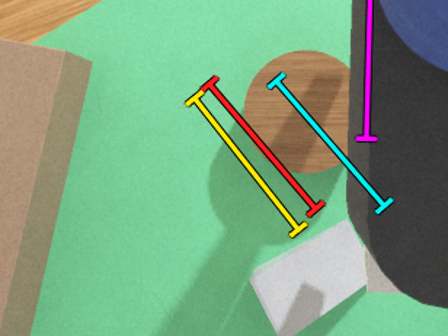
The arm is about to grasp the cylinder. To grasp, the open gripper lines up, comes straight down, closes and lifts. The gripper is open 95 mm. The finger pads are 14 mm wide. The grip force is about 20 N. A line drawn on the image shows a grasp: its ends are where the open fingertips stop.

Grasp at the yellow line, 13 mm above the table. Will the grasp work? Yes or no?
No
